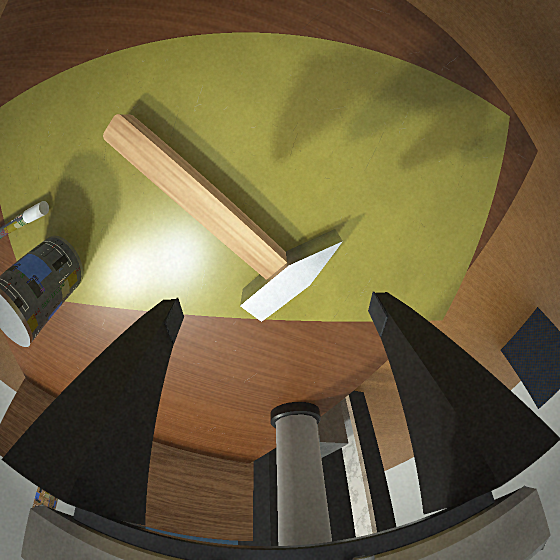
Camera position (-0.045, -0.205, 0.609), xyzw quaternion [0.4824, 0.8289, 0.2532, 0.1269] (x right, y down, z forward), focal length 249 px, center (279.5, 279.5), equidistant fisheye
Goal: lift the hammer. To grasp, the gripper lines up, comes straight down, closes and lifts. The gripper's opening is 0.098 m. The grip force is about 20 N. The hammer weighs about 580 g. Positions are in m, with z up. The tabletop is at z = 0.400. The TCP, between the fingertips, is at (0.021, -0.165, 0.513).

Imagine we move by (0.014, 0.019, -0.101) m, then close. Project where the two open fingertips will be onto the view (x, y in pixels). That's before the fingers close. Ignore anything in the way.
(229, 254) and (338, 251)

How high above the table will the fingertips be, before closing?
0.012 m

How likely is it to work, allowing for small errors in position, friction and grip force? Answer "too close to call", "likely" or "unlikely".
unlikely

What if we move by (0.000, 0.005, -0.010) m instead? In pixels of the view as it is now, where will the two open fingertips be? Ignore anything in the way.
(194, 299) and (370, 293)

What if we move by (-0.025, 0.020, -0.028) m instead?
(241, 259) and (401, 256)

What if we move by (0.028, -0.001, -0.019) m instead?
(177, 316) and (331, 313)

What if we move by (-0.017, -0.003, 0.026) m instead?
(167, 317) and (408, 308)
